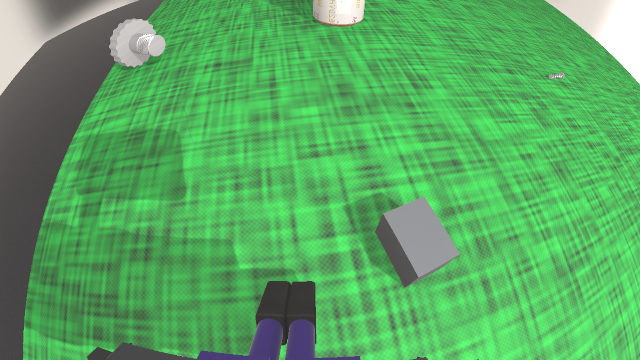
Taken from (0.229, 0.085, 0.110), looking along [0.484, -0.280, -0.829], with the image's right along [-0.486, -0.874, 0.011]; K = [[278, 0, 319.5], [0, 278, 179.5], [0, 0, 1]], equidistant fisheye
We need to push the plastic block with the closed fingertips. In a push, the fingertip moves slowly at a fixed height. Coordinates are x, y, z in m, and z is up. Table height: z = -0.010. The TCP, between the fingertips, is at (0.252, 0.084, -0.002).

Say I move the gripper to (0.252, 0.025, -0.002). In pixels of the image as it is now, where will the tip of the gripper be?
(408, 228)

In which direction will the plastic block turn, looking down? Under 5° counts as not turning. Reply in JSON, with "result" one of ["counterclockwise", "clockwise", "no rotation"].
{"result": "clockwise"}

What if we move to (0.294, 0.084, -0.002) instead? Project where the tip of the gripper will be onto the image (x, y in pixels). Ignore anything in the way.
(251, 214)
